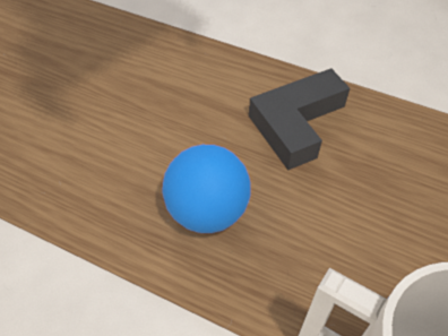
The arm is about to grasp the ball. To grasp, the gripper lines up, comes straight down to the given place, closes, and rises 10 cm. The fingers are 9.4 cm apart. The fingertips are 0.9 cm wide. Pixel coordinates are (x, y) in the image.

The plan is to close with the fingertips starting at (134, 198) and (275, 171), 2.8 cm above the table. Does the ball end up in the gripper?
Yes
